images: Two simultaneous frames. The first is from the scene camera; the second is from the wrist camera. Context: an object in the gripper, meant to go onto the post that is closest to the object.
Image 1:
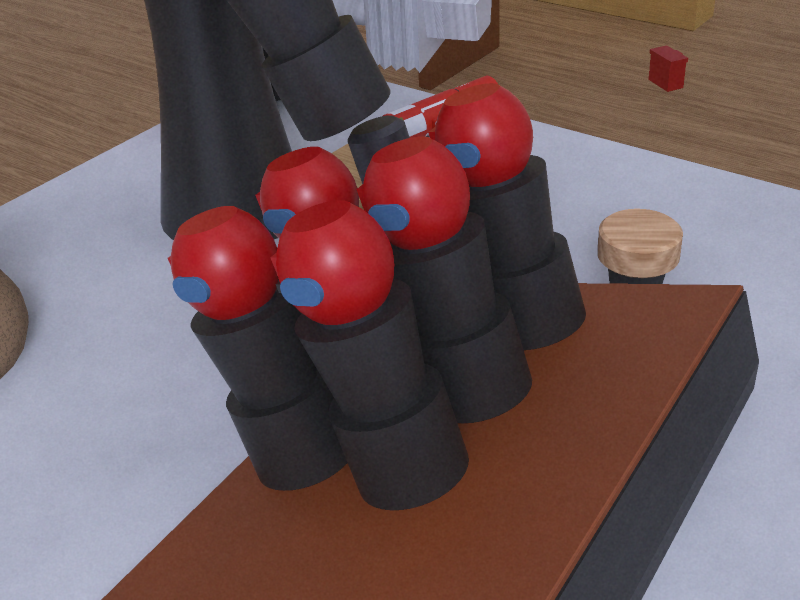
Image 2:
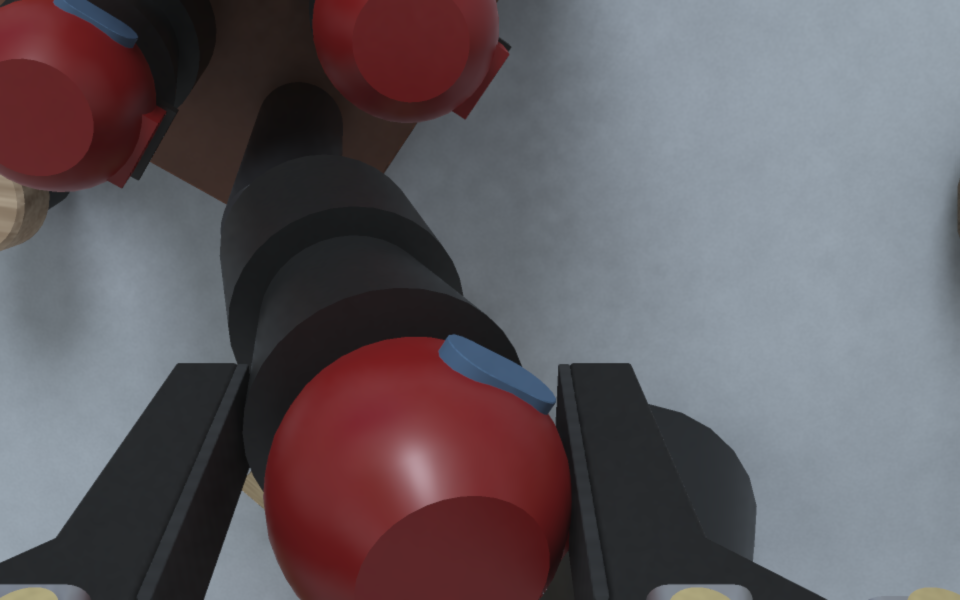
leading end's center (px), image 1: x=346, y=114
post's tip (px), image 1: x=373, y=124
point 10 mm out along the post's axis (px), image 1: x=362, y=91
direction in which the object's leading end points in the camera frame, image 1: [0.45, 0.78, 0.42]
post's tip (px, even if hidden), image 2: x=279, y=239
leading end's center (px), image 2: x=323, y=252
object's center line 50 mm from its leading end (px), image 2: x=396, y=436
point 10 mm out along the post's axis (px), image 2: x=274, y=267
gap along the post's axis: 5.1 mm
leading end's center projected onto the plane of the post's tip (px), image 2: x=324, y=238
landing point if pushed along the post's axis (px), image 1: x=352, y=131
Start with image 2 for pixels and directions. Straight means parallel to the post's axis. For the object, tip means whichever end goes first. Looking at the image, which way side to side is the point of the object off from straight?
Left
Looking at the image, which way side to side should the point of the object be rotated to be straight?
Right
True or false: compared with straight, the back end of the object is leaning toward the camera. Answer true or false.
true
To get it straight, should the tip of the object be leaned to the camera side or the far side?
Lean it 3.5° to the camera side.
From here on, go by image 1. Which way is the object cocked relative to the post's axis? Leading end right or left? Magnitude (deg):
right, 9.6 degrees
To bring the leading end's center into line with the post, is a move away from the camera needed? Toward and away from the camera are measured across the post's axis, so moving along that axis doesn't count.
no
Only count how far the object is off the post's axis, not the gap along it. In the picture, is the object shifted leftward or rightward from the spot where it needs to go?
It's shifted leftward.
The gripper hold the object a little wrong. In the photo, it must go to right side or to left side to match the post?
Right side
